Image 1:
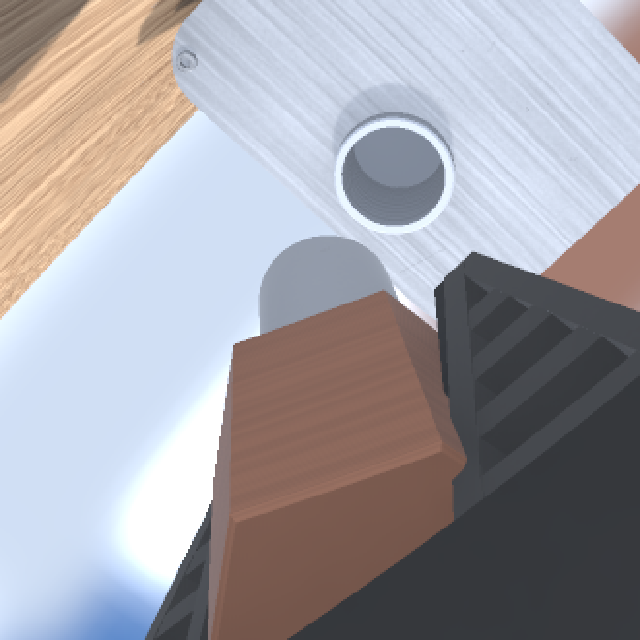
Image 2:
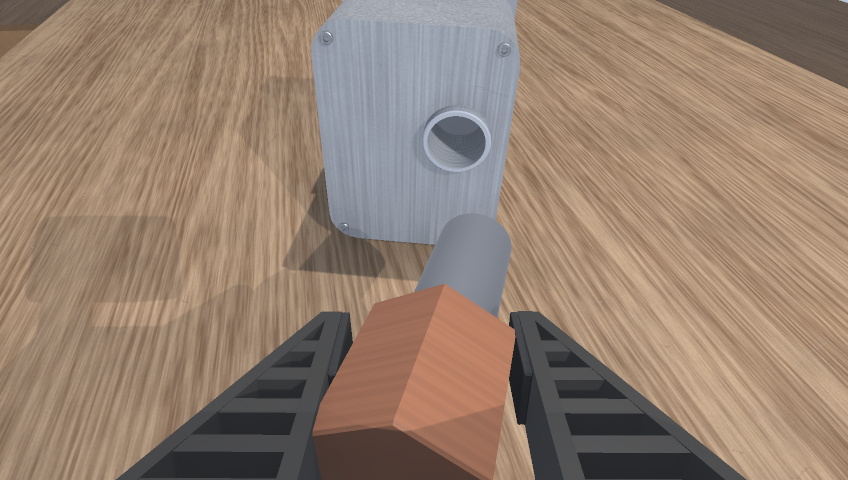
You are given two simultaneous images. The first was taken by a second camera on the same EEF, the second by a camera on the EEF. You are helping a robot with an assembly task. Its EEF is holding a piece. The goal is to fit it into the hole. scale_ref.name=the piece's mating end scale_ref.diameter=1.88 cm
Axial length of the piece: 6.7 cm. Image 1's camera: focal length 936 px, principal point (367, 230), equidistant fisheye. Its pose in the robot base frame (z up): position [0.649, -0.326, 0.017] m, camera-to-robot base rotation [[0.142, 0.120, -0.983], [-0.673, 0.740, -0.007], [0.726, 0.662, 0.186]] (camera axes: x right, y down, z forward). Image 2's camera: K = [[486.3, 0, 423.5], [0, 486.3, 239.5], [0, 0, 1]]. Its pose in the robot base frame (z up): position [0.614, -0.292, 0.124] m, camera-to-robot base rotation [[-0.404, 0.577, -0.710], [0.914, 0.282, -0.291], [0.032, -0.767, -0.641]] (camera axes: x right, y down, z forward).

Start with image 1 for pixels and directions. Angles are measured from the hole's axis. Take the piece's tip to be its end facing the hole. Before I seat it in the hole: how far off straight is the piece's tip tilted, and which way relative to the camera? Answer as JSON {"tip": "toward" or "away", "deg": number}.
{"tip": "away", "deg": 5}
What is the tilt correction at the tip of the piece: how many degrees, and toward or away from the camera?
5° toward the camera
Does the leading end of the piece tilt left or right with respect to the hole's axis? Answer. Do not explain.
left
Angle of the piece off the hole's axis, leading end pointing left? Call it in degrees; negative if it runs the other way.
10
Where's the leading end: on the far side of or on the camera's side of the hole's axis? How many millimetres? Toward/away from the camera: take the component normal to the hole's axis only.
5 mm to the far side
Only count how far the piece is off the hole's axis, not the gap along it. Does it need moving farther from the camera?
No.
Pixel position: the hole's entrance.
(393, 177)
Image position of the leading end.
(326, 299)
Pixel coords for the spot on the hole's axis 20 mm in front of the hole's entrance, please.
(387, 212)
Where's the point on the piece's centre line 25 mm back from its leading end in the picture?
(343, 378)
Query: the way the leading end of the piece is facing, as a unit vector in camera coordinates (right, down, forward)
[-0.12, -0.30, 0.95]
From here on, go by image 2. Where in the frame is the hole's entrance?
(456, 143)
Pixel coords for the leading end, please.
(474, 245)
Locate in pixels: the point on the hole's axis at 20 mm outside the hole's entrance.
(453, 175)
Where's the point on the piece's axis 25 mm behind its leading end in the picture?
(454, 307)
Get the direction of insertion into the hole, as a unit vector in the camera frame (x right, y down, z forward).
[0.10, -0.64, 0.77]
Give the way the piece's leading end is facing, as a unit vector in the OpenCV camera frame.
[0.26, -0.53, 0.81]
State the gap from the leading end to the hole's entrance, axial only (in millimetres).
48
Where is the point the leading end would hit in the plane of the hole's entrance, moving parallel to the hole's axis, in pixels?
(477, 152)
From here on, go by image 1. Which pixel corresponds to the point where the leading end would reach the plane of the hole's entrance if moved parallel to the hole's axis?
(355, 193)
